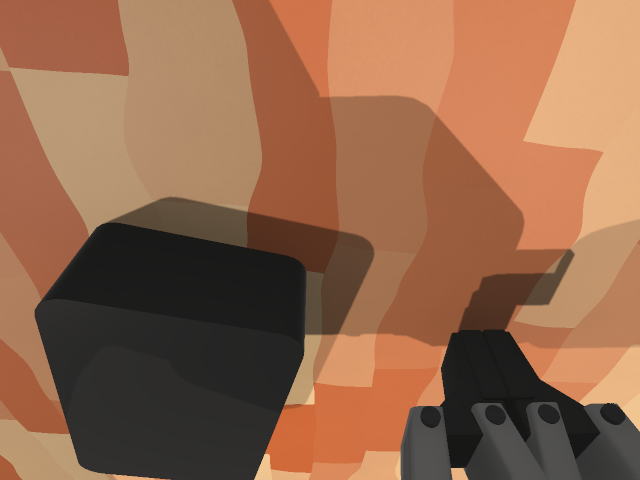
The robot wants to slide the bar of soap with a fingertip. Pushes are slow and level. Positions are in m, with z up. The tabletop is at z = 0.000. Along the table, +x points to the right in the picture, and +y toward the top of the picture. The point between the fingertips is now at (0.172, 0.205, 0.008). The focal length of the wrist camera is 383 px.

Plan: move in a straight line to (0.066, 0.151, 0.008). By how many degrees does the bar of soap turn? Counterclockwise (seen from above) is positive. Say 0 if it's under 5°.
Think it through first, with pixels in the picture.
The push goes from (473, 351) to (169, 434).
In the picture, it goes mostly left.
The center of mass is at (185, 376). Projected to the push's height, it's at (189, 362).
The push's line passes below the center of mass.
Pushing left, below the center of mass, turns it clockwise.
Answer: -38

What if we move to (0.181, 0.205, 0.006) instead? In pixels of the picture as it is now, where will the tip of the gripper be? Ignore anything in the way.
(499, 344)

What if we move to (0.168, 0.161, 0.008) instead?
(433, 422)

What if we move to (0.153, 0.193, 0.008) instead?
(407, 373)
